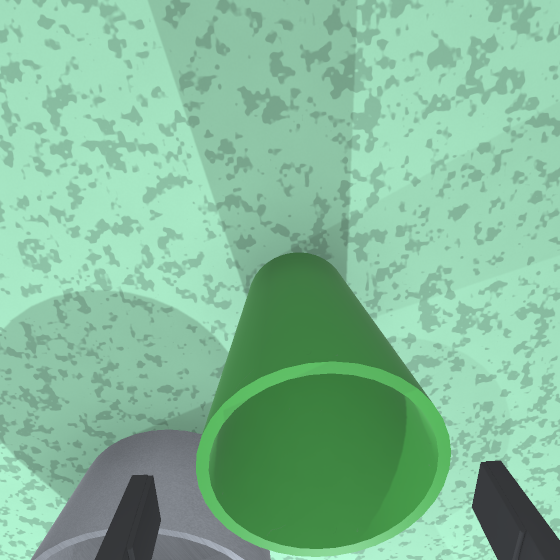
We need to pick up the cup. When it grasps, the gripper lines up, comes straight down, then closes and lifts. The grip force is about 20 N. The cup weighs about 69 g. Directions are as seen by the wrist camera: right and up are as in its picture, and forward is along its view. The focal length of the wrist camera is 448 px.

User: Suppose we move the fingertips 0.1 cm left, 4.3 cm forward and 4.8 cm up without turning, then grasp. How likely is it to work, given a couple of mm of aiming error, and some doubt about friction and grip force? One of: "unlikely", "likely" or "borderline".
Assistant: unlikely
